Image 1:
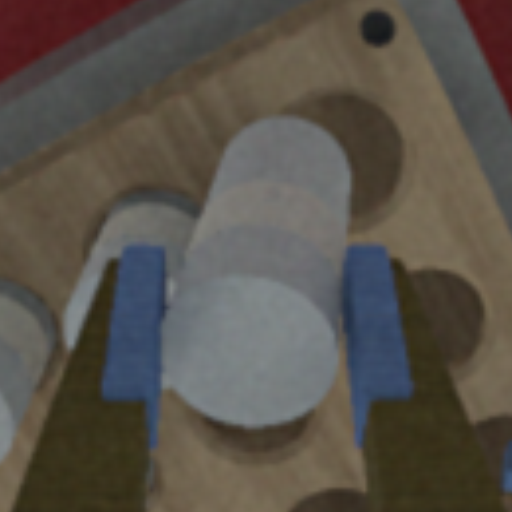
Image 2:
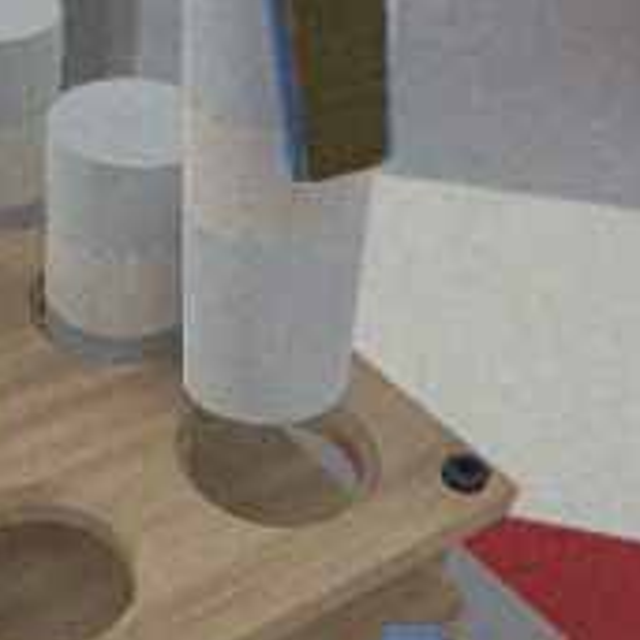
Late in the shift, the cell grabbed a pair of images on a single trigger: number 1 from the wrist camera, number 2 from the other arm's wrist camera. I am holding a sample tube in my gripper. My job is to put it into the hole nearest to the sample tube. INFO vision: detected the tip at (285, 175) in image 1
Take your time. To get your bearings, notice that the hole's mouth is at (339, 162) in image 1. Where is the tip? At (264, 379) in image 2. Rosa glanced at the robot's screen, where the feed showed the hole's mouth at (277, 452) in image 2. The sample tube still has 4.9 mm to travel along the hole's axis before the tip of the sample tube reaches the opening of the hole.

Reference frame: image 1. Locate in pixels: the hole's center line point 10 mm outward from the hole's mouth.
(342, 181)
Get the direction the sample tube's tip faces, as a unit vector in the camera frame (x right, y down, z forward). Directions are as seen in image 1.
[0.13, -0.46, 0.88]
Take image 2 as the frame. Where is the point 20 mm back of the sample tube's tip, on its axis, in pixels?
(272, 252)
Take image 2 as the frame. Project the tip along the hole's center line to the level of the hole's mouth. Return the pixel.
(259, 405)
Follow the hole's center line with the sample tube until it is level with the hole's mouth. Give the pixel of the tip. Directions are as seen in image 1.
(285, 167)
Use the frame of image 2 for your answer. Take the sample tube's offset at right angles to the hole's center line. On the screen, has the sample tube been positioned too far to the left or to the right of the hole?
It has been positioned too far to the left.
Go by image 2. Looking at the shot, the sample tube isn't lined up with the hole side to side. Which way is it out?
Left
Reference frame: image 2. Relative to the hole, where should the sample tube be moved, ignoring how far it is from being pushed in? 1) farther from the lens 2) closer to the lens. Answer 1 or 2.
2
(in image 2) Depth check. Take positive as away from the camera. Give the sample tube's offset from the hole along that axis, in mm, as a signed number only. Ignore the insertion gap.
+9.1
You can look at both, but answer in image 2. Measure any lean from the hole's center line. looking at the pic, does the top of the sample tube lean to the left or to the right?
left
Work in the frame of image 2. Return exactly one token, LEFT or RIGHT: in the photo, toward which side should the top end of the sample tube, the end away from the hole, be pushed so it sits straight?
RIGHT
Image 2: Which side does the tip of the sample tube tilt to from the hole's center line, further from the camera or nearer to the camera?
nearer
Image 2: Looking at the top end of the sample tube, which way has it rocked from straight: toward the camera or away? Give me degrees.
Away from the camera, 3°
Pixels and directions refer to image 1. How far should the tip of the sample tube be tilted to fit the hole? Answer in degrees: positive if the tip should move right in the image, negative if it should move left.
-6°
